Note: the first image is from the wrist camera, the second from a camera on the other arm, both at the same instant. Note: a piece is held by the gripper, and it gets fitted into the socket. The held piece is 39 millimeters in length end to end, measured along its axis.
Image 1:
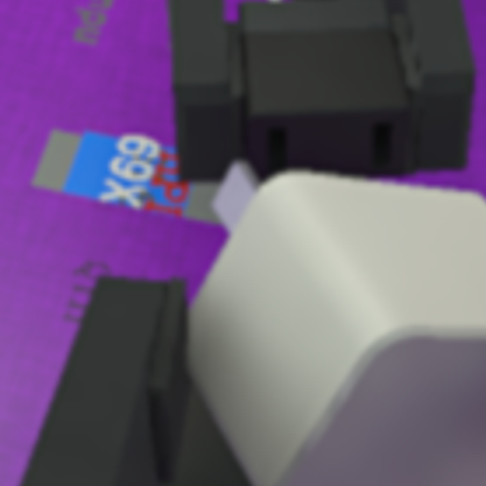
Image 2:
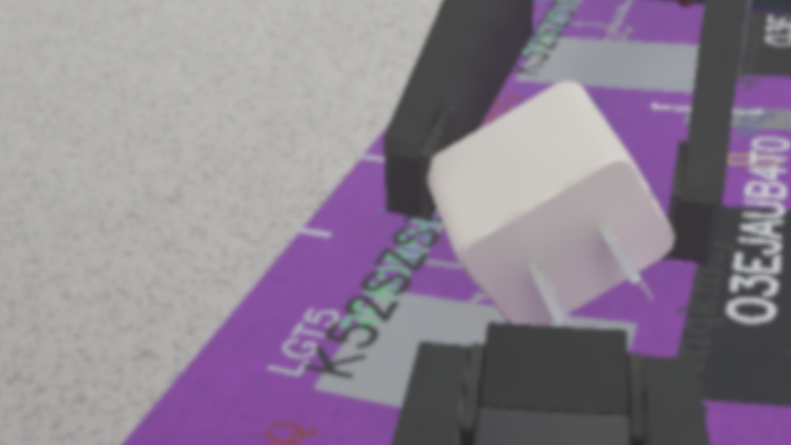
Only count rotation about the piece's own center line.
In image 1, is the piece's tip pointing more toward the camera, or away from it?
away

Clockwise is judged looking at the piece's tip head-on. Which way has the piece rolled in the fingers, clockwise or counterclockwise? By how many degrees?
29 degrees counterclockwise

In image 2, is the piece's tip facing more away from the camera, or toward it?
toward
